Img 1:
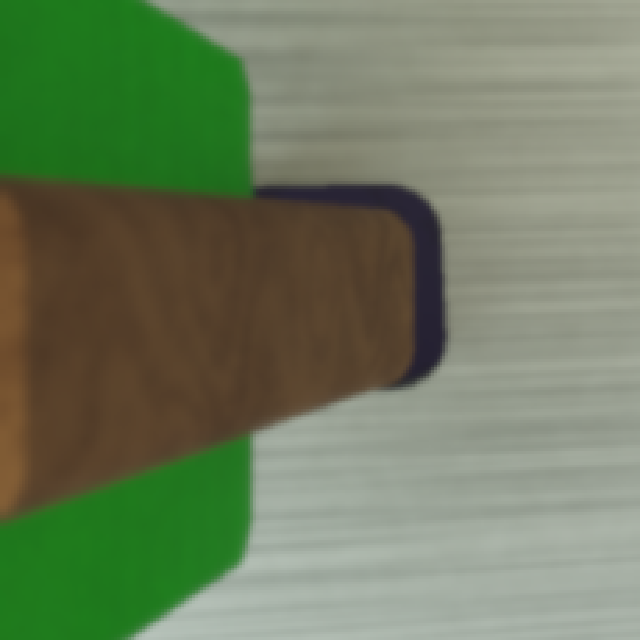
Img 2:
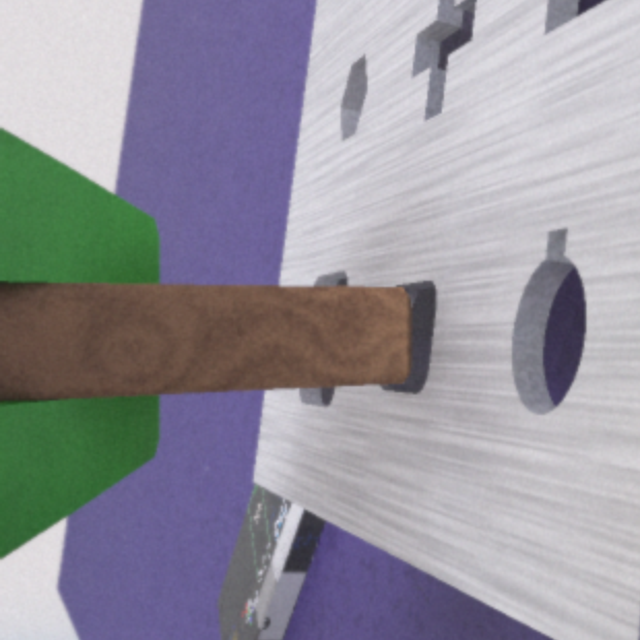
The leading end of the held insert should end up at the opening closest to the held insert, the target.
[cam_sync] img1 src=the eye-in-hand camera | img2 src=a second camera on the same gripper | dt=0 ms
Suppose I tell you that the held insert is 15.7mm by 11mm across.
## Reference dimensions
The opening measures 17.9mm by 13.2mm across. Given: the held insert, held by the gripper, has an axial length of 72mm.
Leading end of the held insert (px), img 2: [388, 334]
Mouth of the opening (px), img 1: [291, 290]
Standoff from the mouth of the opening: 2 mm
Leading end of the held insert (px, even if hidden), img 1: [277, 298]
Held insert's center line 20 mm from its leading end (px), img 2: [207, 337]
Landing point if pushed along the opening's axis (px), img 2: [407, 336]
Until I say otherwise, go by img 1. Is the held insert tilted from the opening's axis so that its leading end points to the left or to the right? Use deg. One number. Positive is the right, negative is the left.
3
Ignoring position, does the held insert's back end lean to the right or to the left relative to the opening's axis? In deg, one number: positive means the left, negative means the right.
3
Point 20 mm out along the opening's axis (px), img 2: [229, 315]
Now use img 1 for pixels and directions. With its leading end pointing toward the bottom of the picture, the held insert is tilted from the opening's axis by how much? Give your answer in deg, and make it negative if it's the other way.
8
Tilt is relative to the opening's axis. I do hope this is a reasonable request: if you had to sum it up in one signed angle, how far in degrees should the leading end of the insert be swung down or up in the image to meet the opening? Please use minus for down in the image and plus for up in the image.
+8°
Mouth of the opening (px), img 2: [406, 337]
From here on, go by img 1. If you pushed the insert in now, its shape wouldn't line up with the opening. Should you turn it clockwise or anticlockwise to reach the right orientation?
Turn it anticlockwise.
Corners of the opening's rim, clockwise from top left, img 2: [388, 286], [439, 278], [426, 395], [376, 389]
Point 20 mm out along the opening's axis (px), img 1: [230, 348]
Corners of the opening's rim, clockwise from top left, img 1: [123, 188], [440, 181], [450, 387], [138, 402]
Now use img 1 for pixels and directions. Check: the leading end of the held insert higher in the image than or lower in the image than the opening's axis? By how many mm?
0 mm
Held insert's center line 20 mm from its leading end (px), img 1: [191, 307]
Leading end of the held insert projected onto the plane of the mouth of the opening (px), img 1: [283, 292]
